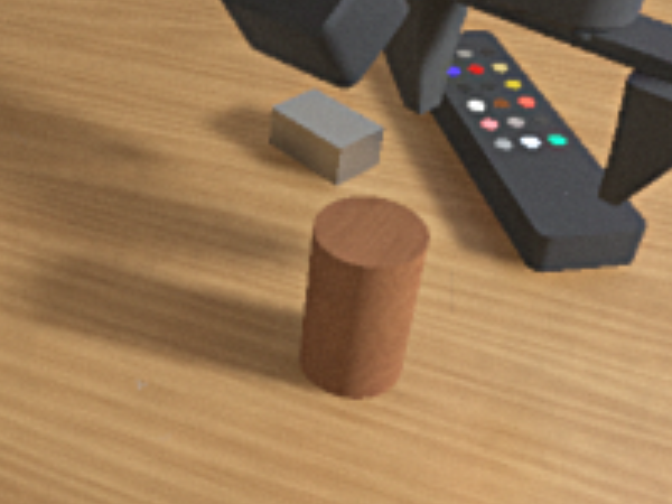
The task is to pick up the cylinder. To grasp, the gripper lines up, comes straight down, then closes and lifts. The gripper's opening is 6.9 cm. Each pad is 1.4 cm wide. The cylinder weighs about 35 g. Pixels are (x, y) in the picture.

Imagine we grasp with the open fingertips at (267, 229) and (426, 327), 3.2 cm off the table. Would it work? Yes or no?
Yes
